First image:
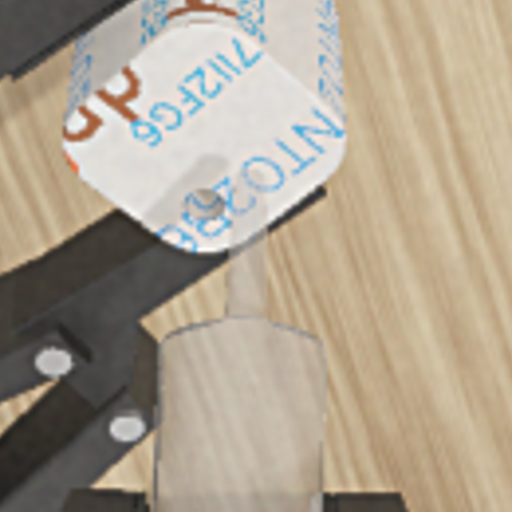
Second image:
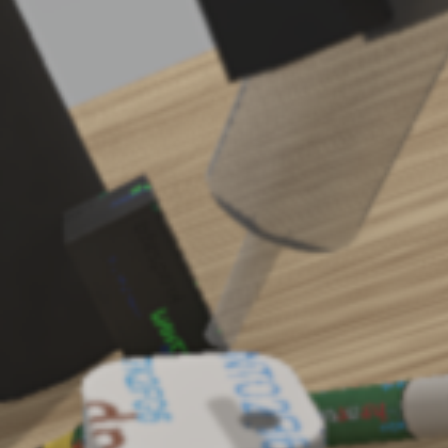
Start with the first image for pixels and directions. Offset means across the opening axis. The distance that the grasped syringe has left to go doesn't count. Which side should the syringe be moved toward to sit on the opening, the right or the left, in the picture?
left

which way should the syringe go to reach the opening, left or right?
left

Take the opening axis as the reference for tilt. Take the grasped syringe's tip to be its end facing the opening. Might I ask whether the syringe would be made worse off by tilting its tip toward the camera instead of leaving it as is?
Yes

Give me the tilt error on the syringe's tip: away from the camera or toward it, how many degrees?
Toward the camera, 24°

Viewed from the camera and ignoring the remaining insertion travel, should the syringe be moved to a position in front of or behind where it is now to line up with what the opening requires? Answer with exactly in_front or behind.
behind

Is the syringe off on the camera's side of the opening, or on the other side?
the camera's side
